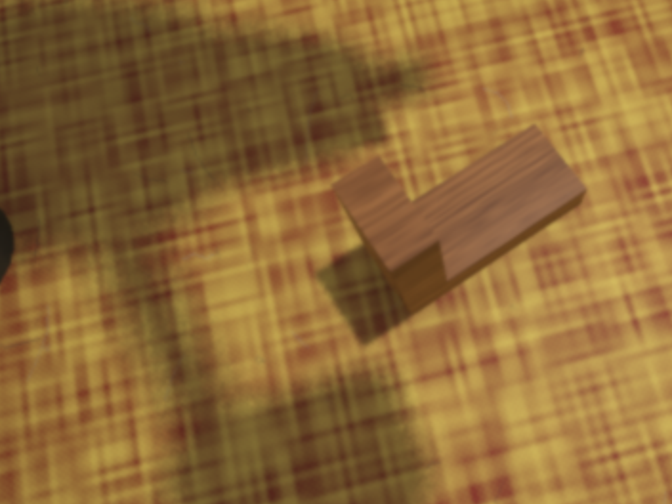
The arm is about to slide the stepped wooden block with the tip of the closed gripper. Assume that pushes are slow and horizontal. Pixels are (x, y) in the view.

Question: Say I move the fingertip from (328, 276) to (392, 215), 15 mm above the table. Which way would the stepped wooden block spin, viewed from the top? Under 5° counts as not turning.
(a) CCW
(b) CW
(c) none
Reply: b
